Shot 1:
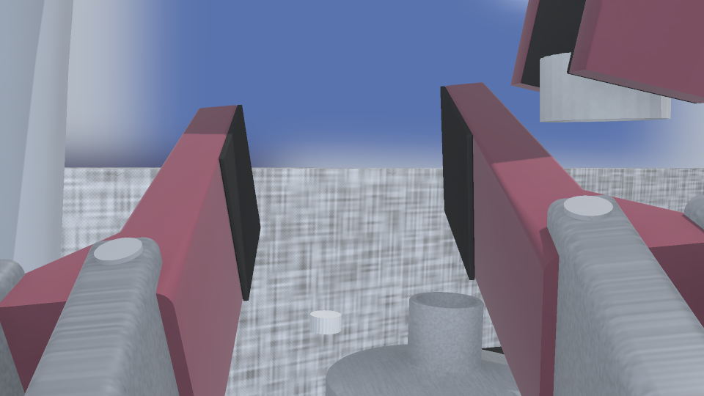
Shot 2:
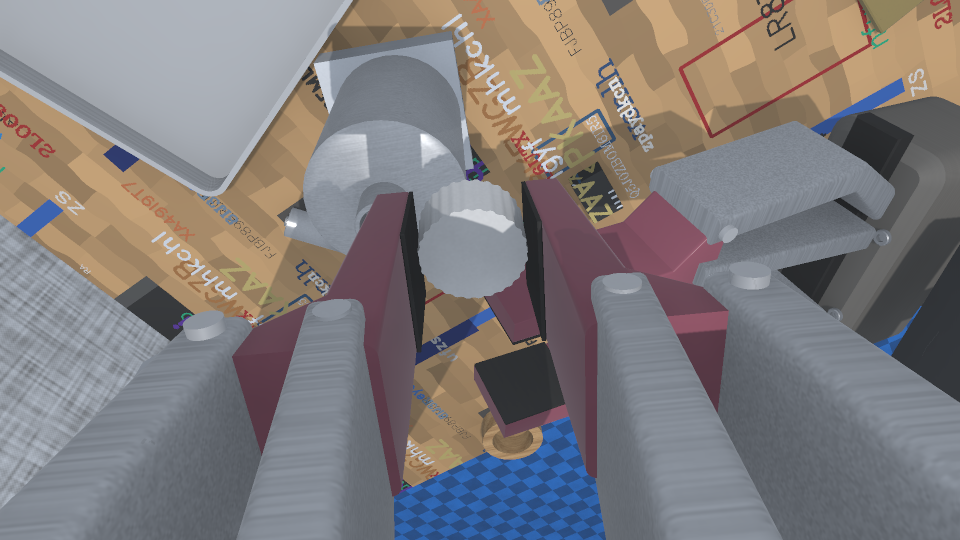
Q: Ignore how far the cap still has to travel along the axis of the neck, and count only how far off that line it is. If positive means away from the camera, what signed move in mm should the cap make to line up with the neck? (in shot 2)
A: +26 mm
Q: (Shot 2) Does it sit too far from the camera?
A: No.
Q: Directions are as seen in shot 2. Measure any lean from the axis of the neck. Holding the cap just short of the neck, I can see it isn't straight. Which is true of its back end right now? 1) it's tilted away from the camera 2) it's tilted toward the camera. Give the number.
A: 1
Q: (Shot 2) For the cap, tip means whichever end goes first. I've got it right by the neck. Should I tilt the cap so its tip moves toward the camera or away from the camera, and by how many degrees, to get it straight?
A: Tip away from the camera, 3°
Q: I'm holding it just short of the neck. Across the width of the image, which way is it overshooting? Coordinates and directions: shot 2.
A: To the right.
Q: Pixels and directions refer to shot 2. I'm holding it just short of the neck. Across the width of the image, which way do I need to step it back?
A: To the left.
